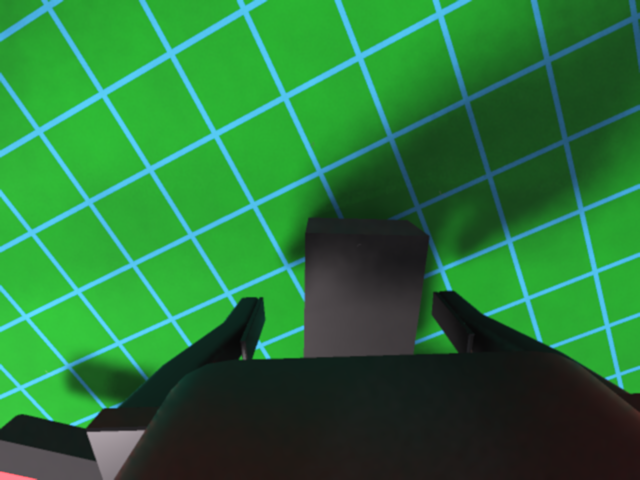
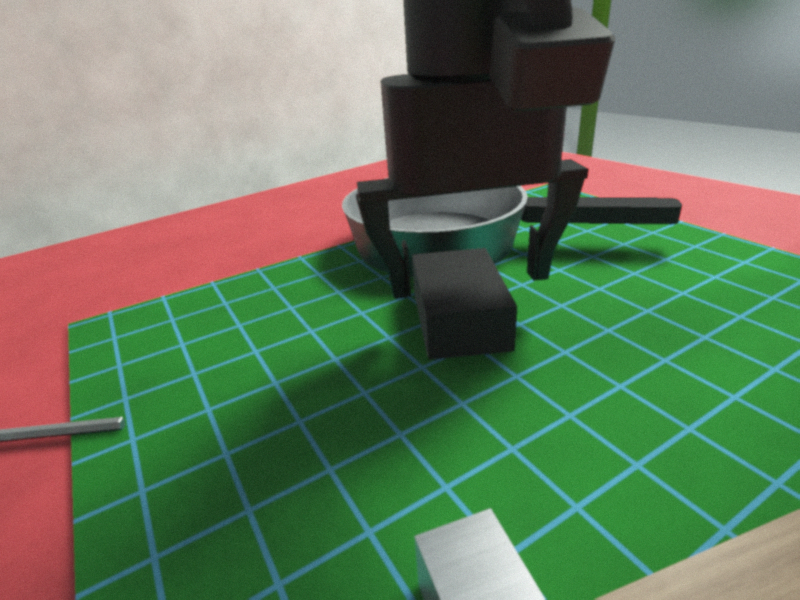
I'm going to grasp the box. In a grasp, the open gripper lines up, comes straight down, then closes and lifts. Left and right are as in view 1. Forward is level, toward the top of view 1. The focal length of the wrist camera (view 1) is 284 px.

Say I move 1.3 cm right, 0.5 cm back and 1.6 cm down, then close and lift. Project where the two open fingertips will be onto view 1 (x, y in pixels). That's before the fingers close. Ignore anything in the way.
(296, 302) and (445, 297)

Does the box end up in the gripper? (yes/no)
yes
